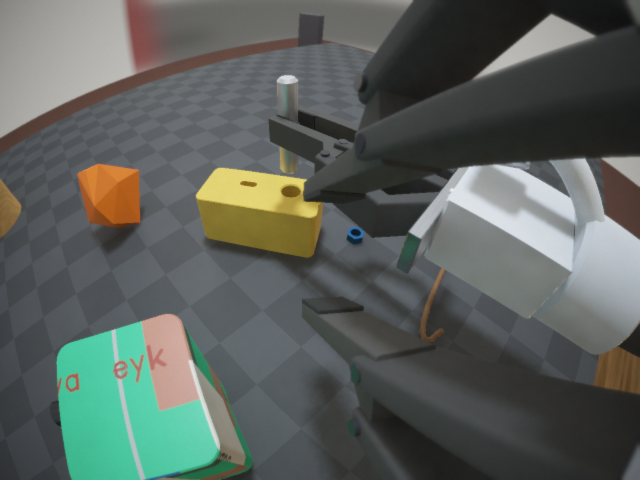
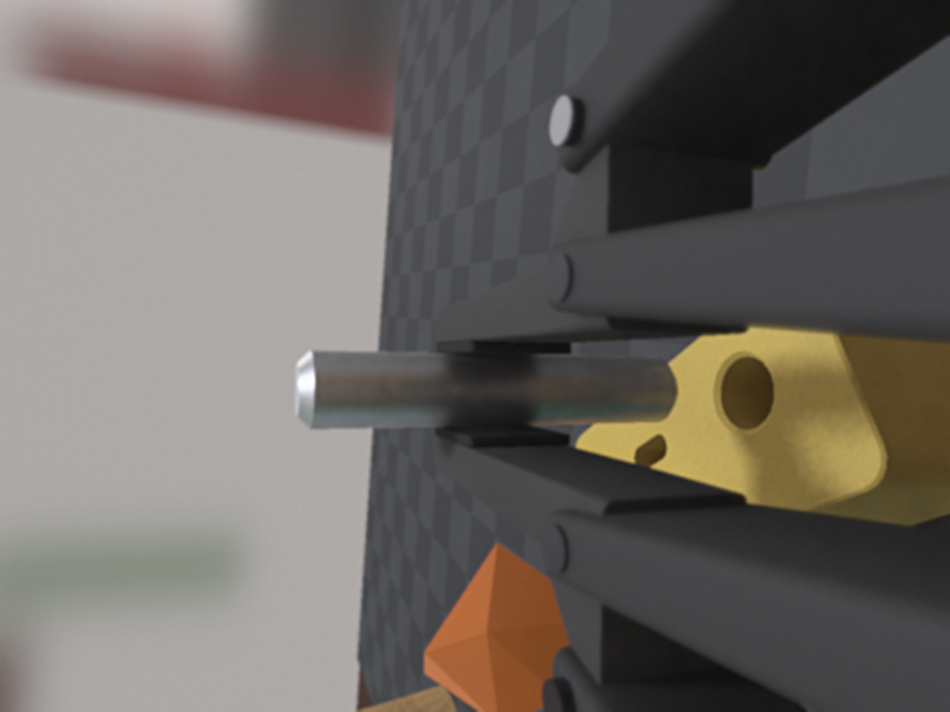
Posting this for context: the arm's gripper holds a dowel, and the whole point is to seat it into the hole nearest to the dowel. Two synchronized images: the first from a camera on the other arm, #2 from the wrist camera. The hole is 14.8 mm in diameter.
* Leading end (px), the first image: (289, 170)
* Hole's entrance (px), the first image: (290, 190)
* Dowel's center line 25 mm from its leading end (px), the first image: (288, 139)
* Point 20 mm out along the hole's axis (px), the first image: (291, 167)
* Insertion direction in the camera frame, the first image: [-0.07, 0.69, 0.72]
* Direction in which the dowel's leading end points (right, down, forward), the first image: [-0.03, 0.67, 0.74]
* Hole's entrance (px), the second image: (742, 392)
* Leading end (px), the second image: (664, 389)
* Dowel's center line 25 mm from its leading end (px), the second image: (546, 389)
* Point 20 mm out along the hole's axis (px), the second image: (657, 389)
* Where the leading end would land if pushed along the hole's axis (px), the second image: (736, 392)
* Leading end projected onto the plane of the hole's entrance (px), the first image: (289, 189)

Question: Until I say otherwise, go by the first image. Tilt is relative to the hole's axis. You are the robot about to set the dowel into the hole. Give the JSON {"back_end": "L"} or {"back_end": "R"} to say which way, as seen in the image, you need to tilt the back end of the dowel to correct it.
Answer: {"back_end": "R"}

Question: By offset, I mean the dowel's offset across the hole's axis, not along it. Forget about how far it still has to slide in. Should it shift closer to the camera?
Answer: Yes

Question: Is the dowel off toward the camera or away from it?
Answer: away

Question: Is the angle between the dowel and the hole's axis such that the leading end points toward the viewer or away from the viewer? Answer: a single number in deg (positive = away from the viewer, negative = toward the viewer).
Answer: +1

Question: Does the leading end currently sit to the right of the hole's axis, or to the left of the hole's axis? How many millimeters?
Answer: 1.1 mm left

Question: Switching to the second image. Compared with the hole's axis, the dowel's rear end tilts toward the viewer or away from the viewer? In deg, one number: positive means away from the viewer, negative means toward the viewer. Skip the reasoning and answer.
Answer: +1

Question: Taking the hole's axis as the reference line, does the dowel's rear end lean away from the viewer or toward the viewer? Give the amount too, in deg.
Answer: 1° away
